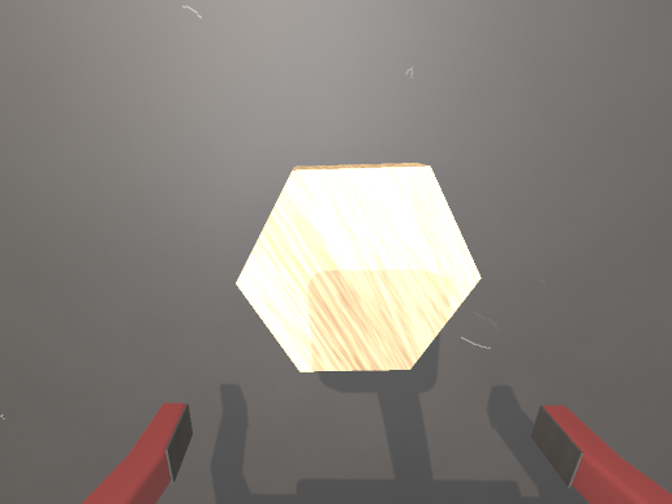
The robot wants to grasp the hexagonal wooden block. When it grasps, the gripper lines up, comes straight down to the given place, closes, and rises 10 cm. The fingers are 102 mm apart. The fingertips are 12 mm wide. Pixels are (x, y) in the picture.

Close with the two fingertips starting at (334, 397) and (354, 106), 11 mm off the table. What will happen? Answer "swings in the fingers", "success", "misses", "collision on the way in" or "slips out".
success
